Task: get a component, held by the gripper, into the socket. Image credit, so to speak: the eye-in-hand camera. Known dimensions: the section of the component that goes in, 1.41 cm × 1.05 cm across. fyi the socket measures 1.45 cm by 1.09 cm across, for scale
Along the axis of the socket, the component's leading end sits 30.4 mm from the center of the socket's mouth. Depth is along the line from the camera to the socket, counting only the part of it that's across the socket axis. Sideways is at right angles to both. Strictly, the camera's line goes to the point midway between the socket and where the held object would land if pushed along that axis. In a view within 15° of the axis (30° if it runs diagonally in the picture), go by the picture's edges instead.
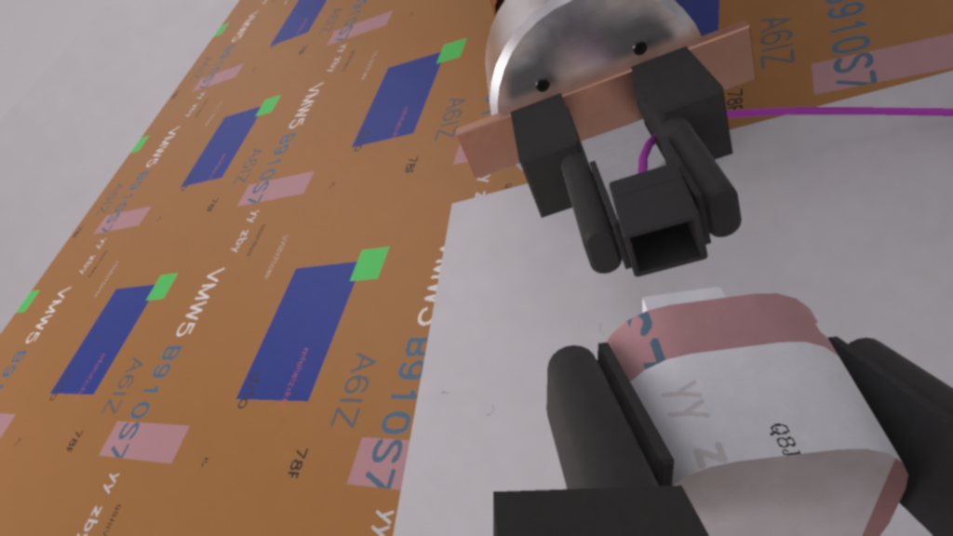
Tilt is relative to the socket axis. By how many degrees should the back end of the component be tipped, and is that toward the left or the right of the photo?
4°, toward the left.
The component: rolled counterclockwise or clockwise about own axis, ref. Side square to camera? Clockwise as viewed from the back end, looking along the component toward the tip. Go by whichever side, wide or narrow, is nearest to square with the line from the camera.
clockwise
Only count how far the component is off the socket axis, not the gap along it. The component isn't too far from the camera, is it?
No, it isn't.
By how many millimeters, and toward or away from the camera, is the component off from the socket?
9.0 mm toward the camera.
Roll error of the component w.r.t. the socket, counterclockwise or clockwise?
clockwise
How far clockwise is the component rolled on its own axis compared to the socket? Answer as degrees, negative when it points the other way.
13
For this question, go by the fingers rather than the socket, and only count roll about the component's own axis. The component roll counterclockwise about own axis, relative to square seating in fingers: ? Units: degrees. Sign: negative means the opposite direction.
8
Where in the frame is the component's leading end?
(679,311)
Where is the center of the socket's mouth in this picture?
(666,247)
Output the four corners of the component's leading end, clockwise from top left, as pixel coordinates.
(643,296), (717,286), (712,326), (642,335)
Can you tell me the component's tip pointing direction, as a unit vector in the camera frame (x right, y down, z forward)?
[-0.04, -0.61, 0.79]
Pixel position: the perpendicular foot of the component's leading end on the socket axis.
(698,340)
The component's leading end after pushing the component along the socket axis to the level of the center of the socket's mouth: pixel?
(648,220)
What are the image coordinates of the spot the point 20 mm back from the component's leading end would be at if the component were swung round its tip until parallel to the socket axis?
(706,394)
